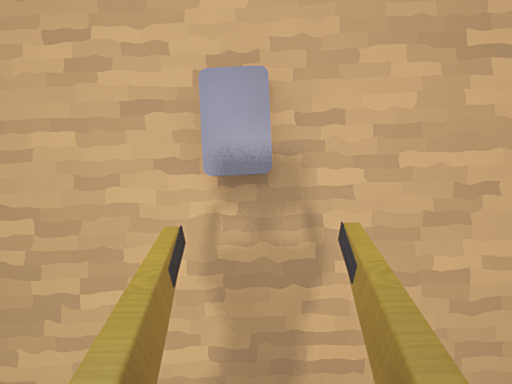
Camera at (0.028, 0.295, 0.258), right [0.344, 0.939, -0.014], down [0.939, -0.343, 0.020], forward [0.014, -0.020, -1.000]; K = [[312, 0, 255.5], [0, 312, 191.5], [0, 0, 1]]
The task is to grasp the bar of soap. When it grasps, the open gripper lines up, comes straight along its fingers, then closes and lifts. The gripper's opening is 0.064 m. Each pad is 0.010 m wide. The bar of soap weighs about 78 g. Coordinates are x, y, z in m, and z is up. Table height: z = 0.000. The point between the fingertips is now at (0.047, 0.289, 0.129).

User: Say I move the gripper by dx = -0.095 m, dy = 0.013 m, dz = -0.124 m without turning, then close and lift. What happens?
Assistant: It's held firmly, and lifts cleanly.

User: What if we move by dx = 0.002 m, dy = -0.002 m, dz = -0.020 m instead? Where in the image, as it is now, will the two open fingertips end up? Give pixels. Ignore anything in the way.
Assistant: (192, 233) and (326, 230)

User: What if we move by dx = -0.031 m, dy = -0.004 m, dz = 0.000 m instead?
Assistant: (149, 166) and (304, 162)
